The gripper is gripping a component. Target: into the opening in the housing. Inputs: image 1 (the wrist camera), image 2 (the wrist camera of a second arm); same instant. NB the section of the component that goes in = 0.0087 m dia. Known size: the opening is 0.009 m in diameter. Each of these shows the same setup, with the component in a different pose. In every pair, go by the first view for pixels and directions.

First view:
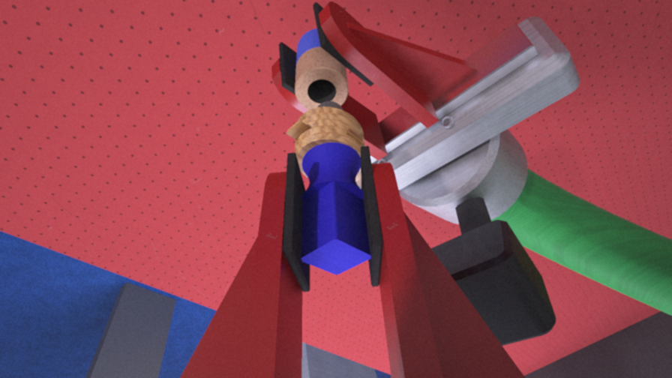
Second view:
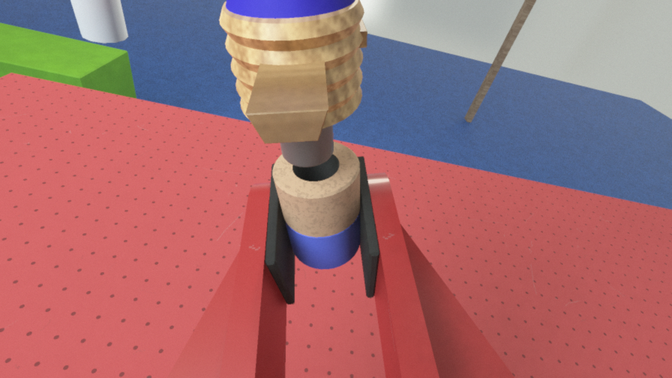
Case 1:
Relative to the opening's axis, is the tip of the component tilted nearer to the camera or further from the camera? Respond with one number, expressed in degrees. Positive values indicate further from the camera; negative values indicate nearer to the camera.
3
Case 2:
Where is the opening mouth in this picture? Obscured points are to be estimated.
(321, 91)
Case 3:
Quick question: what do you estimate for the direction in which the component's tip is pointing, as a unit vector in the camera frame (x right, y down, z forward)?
[-0.04, -0.76, 0.65]

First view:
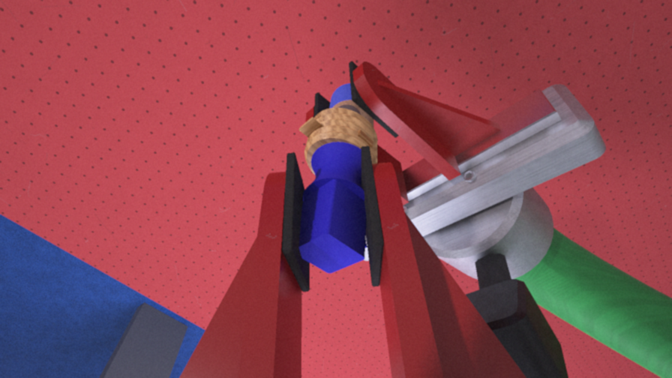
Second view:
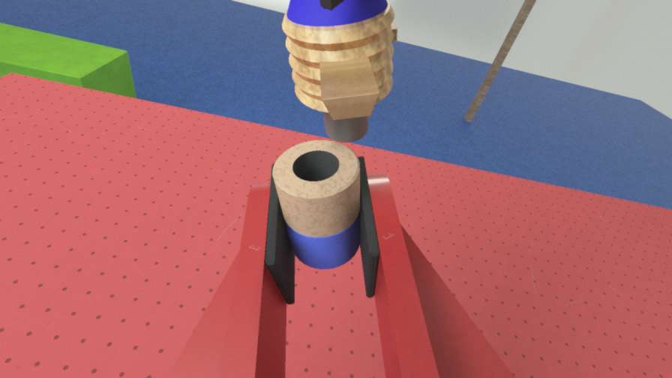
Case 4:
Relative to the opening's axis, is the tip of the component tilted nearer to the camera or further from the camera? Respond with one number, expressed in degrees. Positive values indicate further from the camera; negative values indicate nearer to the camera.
-2
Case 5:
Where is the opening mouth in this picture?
(349, 139)
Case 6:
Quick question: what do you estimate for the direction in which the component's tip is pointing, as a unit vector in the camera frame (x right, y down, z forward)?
[0.10, -0.72, 0.68]

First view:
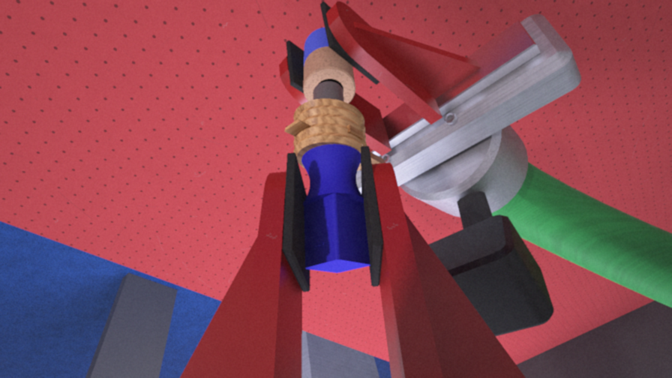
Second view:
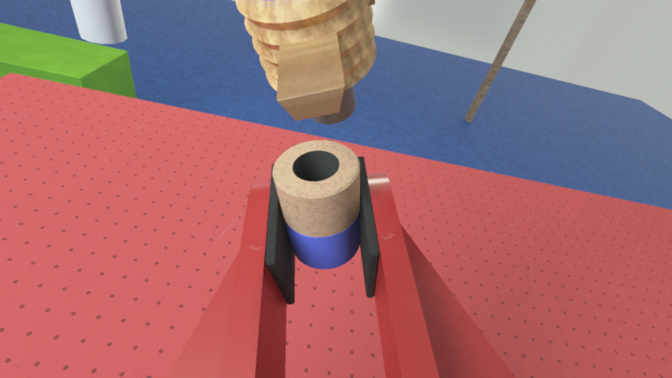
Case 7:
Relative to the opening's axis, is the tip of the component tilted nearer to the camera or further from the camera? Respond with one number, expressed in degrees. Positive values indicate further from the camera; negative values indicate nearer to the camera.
-11
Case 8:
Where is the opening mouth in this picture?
(329, 90)
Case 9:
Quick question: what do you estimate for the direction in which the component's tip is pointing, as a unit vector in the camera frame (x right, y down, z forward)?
[-0.05, -0.91, 0.42]
